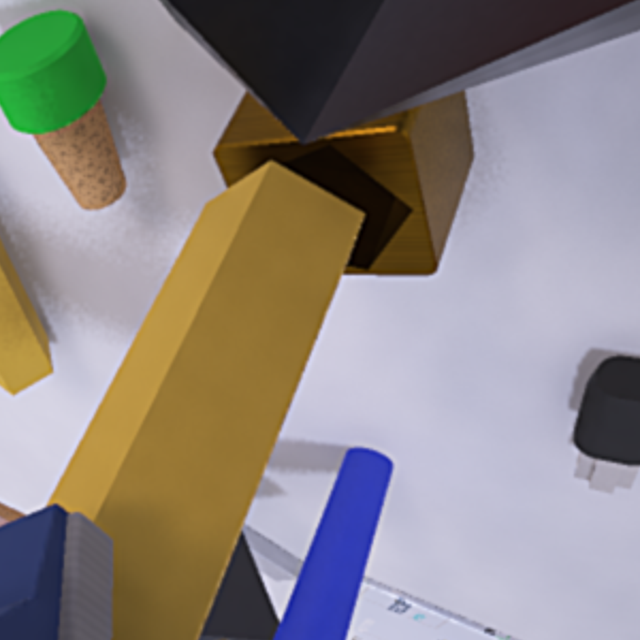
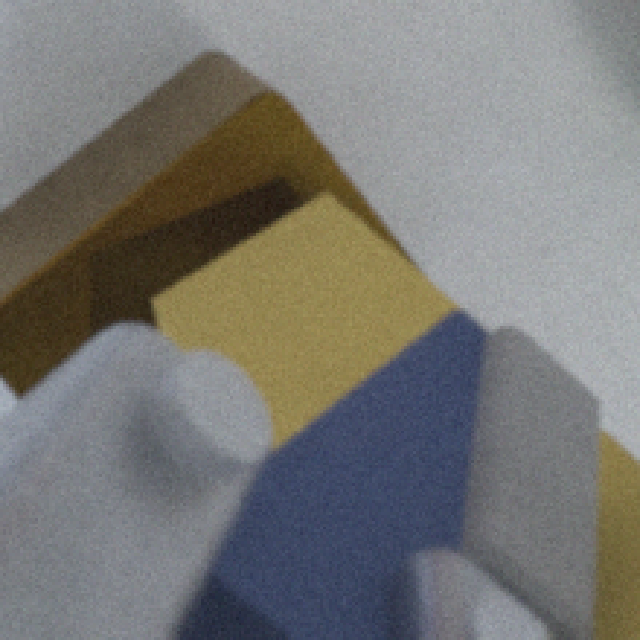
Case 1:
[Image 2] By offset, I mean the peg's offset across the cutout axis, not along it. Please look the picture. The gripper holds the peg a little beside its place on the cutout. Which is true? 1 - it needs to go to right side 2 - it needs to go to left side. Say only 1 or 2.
2
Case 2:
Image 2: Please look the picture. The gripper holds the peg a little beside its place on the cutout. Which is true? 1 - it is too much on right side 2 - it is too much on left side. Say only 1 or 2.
1
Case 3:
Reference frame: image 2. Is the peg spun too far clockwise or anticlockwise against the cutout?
anticlockwise
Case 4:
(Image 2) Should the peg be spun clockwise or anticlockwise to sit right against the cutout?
clockwise
